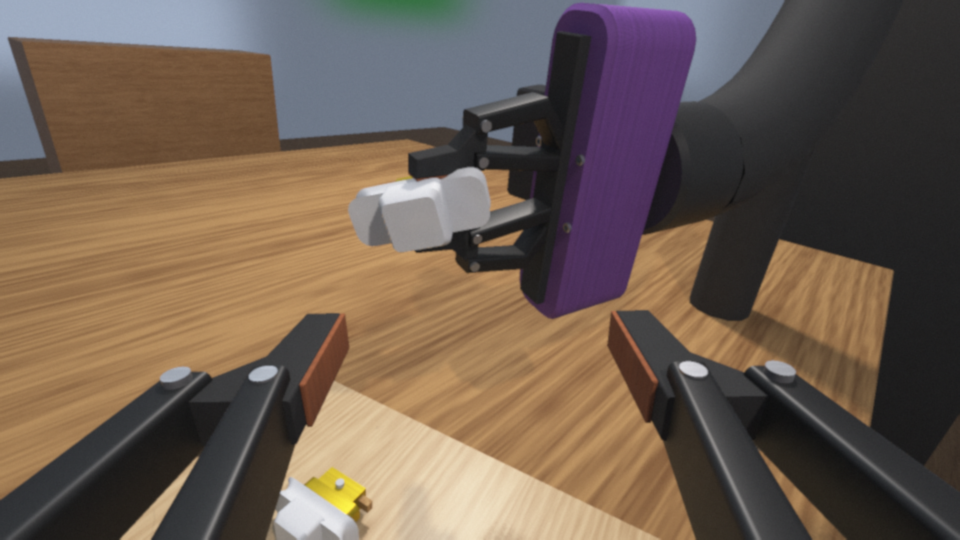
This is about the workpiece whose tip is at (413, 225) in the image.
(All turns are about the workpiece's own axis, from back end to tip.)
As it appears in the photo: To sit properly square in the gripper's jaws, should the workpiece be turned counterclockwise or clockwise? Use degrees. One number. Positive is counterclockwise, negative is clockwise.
-16.6

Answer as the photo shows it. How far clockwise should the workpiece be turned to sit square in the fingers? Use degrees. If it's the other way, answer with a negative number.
16.6

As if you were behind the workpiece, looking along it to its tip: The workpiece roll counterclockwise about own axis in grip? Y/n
no

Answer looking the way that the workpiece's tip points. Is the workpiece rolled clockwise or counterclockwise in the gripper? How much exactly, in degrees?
clockwise, 16.6°
